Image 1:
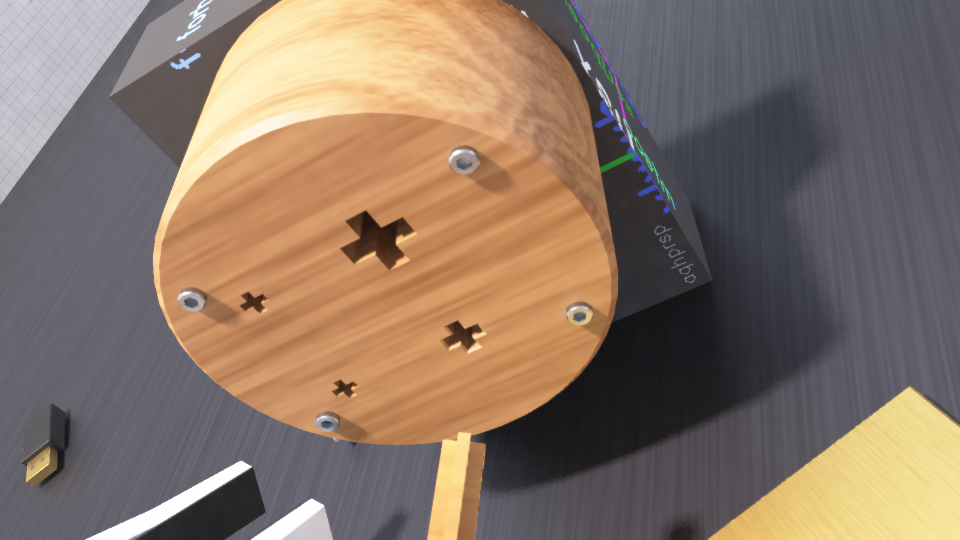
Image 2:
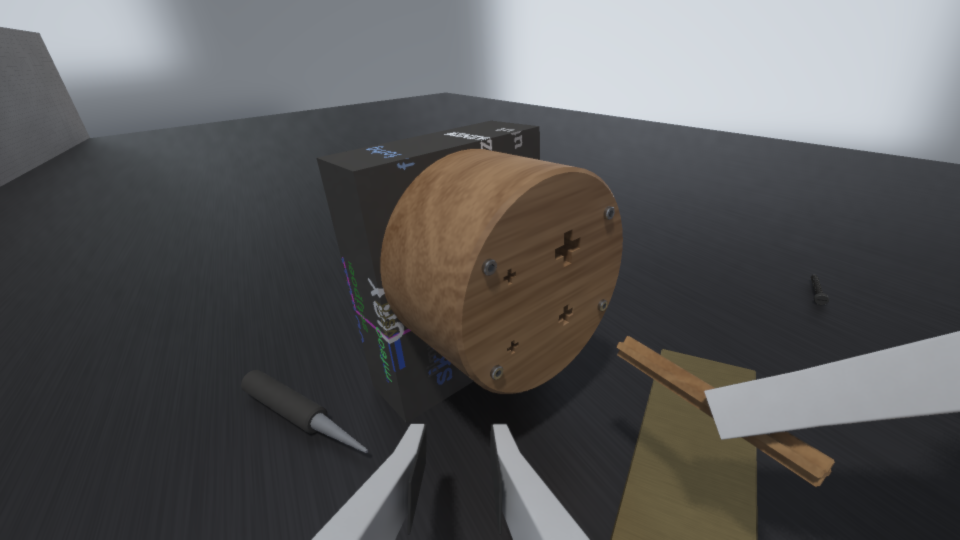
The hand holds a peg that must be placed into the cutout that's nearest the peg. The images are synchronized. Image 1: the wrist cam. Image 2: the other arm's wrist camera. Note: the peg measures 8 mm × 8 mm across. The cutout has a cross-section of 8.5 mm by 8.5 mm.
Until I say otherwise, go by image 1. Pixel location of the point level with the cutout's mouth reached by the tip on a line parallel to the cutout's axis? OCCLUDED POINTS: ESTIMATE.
(464, 339)
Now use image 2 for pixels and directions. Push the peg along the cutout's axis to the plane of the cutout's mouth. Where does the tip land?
(566, 316)
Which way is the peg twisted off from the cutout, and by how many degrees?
Clockwise, 33°
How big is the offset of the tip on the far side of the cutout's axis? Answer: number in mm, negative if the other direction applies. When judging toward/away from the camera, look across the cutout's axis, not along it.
0.5
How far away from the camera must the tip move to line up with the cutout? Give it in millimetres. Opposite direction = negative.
-0.5
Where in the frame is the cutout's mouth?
(566, 314)
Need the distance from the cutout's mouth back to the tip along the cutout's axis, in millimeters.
27.1
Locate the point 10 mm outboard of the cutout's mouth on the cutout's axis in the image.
(585, 324)
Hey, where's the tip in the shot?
(622, 345)
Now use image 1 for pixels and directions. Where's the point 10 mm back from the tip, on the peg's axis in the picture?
(458, 489)
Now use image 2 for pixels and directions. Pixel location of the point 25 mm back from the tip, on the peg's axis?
(682, 383)
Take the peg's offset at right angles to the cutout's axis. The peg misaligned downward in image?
Yes
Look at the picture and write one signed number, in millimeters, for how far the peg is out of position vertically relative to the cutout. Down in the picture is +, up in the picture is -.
+0.6 mm
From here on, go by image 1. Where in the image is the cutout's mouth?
(463, 337)
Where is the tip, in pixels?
(464, 443)
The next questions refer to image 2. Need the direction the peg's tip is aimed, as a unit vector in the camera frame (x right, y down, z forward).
[-0.53, -0.36, 0.77]
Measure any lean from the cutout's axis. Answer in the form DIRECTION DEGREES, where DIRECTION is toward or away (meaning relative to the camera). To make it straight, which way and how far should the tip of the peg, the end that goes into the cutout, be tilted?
toward 6
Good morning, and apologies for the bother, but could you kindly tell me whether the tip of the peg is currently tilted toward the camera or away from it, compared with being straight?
Away
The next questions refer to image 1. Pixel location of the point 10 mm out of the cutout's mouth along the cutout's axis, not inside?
(462, 372)
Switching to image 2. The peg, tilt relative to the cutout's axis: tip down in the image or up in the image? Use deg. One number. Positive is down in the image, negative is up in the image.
-5
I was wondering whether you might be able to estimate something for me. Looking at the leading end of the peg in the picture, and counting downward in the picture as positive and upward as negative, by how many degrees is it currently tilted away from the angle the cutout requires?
-5°
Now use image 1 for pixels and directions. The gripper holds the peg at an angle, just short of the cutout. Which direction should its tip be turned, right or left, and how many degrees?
Left, 7 degrees
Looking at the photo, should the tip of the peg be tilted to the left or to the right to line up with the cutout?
To the left.
